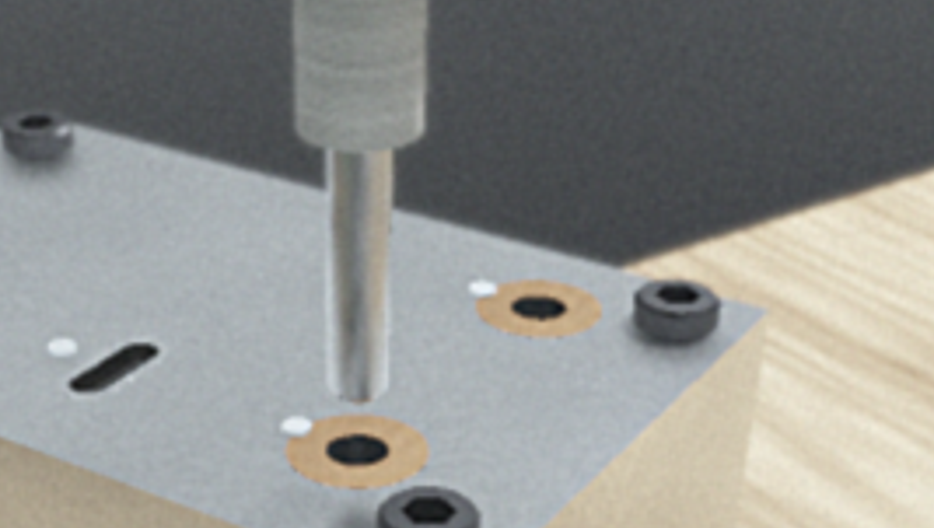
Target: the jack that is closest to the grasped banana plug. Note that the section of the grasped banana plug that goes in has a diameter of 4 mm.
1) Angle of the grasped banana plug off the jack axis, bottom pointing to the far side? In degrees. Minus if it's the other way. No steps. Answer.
0

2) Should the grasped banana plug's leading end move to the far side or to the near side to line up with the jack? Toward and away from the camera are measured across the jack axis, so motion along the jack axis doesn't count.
Far side

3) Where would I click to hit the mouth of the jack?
[357, 450]

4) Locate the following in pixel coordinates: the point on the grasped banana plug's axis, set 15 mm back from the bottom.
[359, 175]

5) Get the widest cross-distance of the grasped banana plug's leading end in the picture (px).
42

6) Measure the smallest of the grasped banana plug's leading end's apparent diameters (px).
21

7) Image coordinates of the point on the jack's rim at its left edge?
[324, 450]

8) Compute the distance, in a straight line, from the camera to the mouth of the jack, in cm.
12.4 cm

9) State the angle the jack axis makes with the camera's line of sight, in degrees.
59

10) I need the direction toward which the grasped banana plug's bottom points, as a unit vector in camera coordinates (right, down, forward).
[0.00, 0.79, 0.61]

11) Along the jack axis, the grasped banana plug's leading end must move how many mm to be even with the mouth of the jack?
5.0 mm

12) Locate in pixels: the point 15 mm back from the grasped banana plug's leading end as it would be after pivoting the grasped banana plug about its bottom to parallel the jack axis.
[359, 175]

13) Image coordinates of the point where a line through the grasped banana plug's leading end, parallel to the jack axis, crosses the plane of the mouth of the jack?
[357, 458]
